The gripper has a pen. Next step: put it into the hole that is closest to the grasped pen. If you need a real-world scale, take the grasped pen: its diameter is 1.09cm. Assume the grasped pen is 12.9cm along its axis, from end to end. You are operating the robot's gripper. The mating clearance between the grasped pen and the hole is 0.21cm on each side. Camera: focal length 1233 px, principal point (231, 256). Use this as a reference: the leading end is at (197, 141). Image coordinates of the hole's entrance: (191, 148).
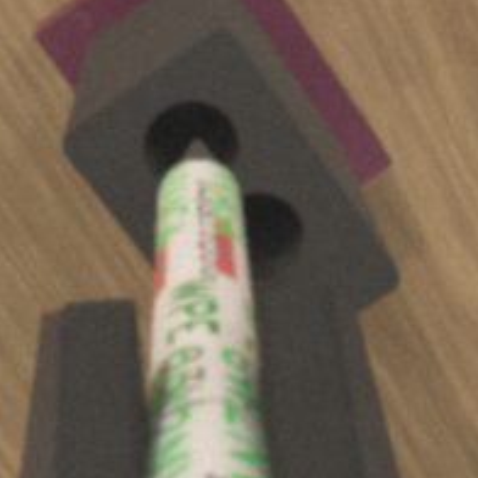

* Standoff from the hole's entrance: 3.0 mm
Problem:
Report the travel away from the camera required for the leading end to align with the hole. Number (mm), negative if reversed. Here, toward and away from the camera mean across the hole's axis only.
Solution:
1.9
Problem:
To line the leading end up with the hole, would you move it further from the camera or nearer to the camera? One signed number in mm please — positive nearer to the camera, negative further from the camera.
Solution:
-1.9
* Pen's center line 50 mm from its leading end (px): (202, 280)
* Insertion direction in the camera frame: [-0.05, -0.37, 0.93]
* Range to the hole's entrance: 19.4 cm
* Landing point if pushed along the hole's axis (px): (197, 136)
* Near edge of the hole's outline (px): (187, 101)
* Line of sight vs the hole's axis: 17 deg
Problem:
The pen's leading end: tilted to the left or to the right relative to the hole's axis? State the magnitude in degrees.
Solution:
Right, 1 deg
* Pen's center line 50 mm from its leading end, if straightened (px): (208, 265)
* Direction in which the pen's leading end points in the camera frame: [-0.04, -0.41, 0.91]
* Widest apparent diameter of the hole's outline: 97 px
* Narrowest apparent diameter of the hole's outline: 92 px
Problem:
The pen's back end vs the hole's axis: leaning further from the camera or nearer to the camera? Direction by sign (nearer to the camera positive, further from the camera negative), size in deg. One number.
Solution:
-2
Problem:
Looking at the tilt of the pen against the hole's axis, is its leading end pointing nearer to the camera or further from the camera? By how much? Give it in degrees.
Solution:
Nearer, 2 deg
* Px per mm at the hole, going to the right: 6.4
